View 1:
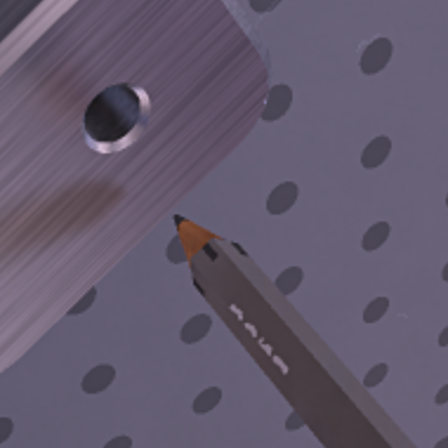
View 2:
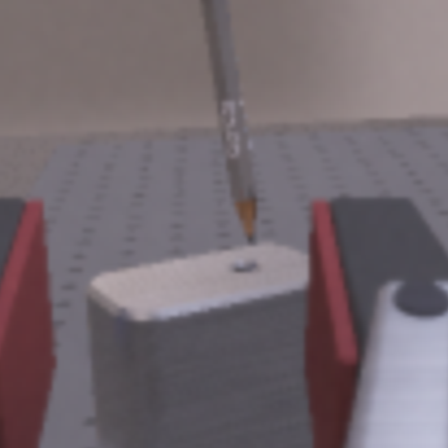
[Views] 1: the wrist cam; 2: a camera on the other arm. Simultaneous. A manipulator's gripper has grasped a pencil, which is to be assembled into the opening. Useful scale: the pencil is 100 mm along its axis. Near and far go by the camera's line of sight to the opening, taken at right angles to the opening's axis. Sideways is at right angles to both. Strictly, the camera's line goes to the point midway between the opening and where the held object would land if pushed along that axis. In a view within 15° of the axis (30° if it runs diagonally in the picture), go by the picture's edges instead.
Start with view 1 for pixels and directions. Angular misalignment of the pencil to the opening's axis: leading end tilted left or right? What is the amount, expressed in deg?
right, 2°
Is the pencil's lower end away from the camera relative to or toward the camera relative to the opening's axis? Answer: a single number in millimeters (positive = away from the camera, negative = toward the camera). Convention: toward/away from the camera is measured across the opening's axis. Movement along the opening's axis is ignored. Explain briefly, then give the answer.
View 1: leading end at (176, 216), opening at (116, 118)
View 2: leading end at (252, 245), opening at (245, 266)
Let g be the gap along the axis, d the offset away from view 1's camera, and s the offset to the right in view 1
s ≈ -2.8 mm
In view 1 it looks 12.9 mm out along the axis: 0.7 g + 0.72 d + 0.01 s = 12.9
In view 2 it looks 5.2 mm out along the axis: 0.95 g - 0.27 d + 0.14 s = 5.2
Solving: g = 8.6 mm, d = 9.6 mm
Answer: 9.6
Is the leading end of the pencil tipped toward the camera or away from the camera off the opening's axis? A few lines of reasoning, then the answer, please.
Leading end at (176, 216)
30 mm back along its center line: (285, 347)
If it were straight, that would be at (315, 367)
The difference has a component of 30.4 px toward the camera
At about 5.09 px/mm, that's 30.4 / 5.09 = 6.0 mm
Its rear end leans asin(6.0 / 30) = 12° that way, so its leading end points away from the camera
Answer: away
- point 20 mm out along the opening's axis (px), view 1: (206, 214)
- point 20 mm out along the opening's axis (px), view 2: (242, 191)
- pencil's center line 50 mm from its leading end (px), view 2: (221, 45)
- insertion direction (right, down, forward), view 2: [0.04, 0.96, 0.28]
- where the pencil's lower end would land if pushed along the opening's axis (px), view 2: (253, 277)
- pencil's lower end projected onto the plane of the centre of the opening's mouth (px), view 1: (139, 177)
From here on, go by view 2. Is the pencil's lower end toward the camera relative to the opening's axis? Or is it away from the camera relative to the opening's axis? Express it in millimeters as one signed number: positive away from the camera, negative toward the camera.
-9.8
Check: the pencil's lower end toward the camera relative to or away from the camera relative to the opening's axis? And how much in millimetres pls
toward, 9.8 mm
